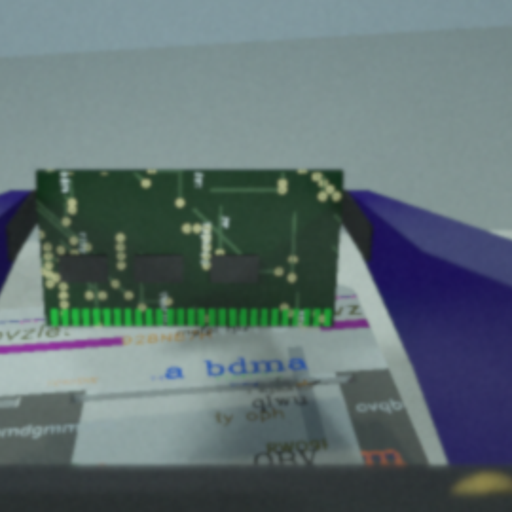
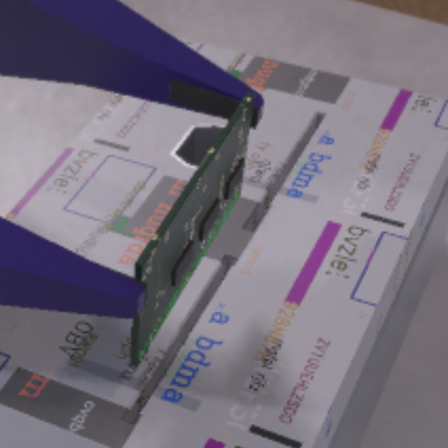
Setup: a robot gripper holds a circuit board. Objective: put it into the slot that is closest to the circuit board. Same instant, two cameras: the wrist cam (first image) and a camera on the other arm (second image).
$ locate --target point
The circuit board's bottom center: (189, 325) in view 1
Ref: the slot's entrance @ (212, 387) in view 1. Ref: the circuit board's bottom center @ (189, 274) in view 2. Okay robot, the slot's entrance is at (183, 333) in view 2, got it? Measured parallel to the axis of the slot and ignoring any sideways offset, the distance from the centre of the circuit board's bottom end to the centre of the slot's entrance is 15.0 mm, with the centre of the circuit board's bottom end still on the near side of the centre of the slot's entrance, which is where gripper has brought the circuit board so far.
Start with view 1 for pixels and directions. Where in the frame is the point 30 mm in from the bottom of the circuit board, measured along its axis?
(189, 176)

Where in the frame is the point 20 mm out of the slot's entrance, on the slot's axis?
(204, 301)

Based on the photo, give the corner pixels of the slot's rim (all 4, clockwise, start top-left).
(74, 393), (351, 373), (353, 380), (72, 400)

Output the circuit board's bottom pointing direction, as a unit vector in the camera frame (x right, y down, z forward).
[0.00, 0.96, 0.29]

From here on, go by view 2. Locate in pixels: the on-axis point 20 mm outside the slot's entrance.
(184, 266)

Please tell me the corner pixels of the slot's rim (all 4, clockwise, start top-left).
(226, 256), (235, 259), (133, 422), (123, 418)

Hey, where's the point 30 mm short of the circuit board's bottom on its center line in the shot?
(199, 175)

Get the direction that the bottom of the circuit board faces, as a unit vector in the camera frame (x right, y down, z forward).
[0.00, 0.71, 0.70]

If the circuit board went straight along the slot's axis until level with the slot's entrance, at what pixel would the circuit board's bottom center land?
(188, 323)

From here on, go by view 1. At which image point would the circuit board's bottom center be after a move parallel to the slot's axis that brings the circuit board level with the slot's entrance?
(195, 389)

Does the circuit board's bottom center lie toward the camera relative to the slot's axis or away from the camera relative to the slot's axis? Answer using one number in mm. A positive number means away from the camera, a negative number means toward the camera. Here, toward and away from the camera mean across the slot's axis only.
-0.2

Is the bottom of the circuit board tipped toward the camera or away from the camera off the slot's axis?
toward

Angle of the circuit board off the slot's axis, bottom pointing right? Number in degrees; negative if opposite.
-5

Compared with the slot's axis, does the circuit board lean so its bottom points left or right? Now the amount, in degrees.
left, 5 degrees

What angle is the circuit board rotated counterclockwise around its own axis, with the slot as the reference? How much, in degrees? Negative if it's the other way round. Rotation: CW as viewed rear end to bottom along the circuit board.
0

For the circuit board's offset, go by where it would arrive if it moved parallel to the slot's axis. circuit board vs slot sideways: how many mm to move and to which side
3.3 mm, right
